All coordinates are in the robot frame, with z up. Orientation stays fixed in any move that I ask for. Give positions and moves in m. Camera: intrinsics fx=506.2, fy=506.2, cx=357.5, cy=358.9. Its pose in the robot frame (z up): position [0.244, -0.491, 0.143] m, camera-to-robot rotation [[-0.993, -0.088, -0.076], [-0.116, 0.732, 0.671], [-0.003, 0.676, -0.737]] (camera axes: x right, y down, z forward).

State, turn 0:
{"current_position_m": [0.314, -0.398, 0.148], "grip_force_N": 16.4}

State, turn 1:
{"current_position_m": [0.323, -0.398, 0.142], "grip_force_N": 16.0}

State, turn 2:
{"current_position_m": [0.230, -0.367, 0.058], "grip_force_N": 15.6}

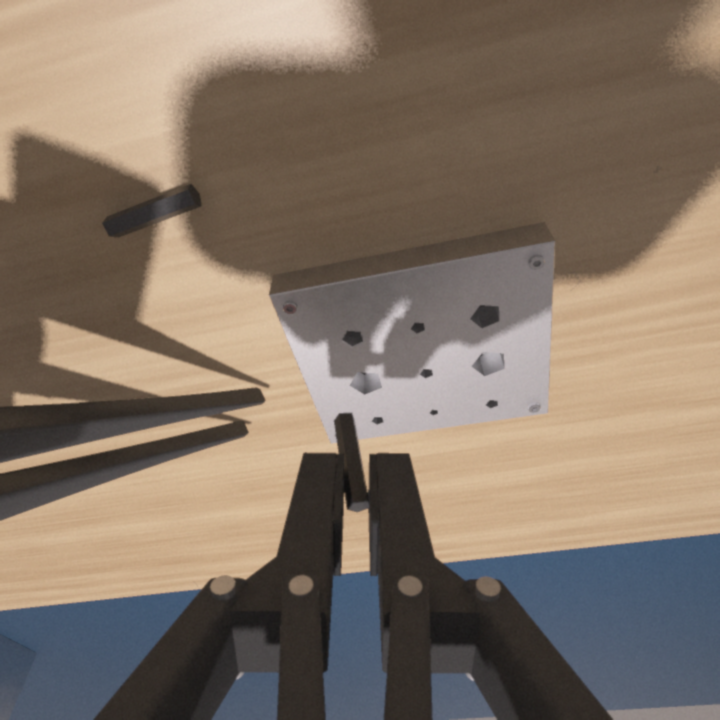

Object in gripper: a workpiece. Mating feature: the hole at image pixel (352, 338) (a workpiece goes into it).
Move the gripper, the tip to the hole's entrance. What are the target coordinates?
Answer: [0.229, -0.377, 0.032]
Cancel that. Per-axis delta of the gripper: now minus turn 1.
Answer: [-0.093, 0.031, -0.084]
